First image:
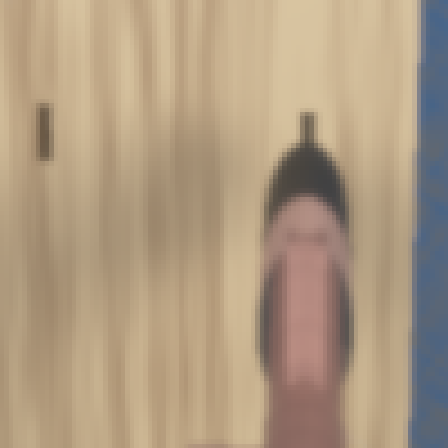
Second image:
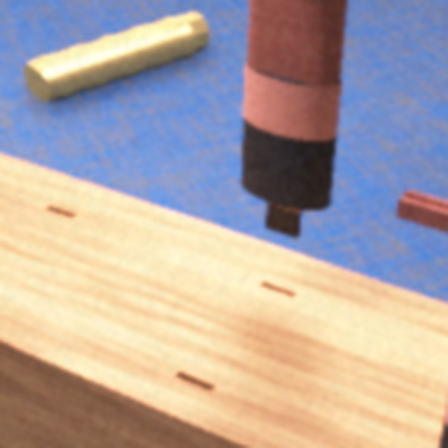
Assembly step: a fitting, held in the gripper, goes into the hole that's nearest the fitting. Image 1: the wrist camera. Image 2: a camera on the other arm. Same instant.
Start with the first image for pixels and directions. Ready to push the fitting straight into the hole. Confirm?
Yes. It's lined up and straight, so guide it straight in.
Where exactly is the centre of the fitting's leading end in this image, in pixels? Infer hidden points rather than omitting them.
(306, 187)
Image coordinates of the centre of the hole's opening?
(307, 142)
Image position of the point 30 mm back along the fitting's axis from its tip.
(304, 384)
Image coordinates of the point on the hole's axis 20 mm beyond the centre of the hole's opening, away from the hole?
(306, 247)
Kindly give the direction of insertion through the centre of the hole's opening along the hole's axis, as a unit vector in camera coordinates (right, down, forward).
[0.12, -0.20, 0.97]
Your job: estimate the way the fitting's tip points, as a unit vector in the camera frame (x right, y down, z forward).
[0.12, -0.20, 0.97]
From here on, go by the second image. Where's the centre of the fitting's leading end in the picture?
(282, 232)
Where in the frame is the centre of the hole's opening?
(278, 289)
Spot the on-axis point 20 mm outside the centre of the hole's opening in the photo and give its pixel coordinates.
(286, 161)
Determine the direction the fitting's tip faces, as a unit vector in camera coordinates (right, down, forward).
[0.03, 0.81, 0.58]
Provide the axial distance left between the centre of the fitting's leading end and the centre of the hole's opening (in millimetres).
9 mm
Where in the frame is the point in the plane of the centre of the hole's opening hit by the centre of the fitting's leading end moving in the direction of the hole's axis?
(278, 289)
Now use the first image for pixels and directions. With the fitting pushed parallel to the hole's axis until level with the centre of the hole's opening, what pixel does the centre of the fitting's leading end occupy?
(307, 142)
